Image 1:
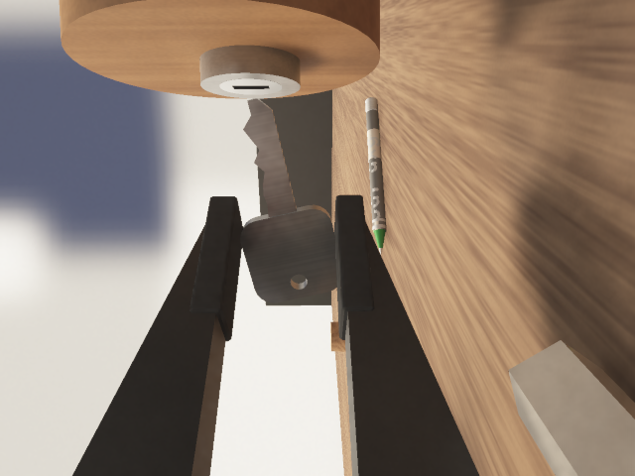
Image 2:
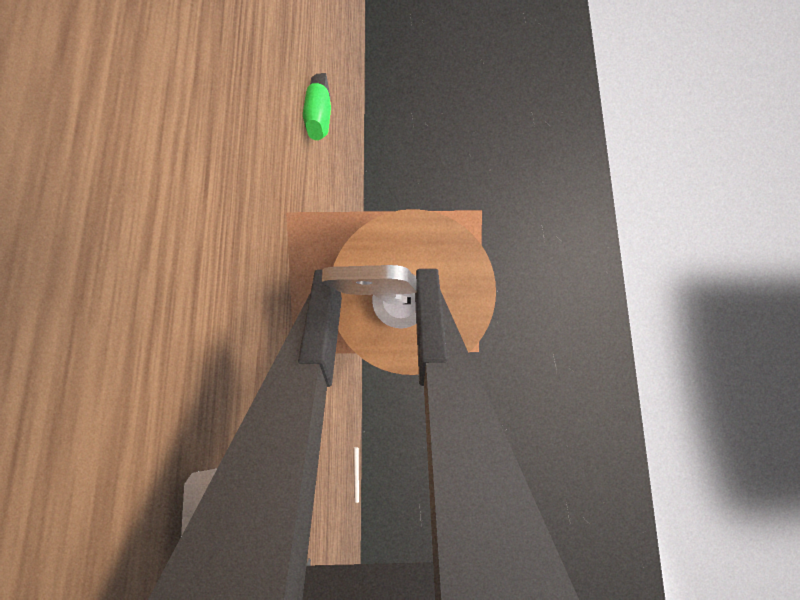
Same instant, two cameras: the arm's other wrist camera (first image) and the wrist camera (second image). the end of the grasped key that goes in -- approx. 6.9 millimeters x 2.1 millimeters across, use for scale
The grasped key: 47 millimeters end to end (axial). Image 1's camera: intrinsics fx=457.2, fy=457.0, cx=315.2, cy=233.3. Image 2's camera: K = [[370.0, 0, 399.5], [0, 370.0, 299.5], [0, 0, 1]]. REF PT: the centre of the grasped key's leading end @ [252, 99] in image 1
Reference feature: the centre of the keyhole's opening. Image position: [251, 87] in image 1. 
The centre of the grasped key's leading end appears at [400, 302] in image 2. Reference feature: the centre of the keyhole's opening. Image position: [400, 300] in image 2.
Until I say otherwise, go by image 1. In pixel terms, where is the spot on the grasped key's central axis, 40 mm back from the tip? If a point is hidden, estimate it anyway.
[296, 269]
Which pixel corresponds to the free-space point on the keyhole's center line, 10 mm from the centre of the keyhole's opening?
[252, 135]
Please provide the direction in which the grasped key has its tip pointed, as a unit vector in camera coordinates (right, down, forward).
[-0.21, -0.91, -0.35]
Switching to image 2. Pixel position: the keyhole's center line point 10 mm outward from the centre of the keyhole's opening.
[401, 305]
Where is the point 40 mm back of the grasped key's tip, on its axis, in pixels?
[367, 278]
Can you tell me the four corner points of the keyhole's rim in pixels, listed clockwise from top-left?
[390, 297], [411, 296], [411, 304], [390, 304]
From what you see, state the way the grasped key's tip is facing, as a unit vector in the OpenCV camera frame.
[0.20, 0.15, 0.97]
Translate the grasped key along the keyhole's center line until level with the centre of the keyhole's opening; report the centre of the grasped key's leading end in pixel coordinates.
[400, 301]
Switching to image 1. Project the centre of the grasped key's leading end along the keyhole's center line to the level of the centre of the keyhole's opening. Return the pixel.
[252, 87]
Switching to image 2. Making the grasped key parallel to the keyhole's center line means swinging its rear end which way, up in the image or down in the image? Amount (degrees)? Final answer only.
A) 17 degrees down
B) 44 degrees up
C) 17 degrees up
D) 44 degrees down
A
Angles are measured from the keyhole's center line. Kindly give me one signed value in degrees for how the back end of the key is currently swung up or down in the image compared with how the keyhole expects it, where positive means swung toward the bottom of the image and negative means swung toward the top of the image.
-17°
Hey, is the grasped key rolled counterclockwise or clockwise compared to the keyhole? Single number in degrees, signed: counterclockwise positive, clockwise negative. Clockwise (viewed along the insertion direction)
0
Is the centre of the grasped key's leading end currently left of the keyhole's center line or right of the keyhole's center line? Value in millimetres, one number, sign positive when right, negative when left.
-0.3
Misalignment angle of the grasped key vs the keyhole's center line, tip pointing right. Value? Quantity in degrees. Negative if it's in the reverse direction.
+12
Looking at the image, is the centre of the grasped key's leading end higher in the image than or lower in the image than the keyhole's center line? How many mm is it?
Lower, 0.1 mm
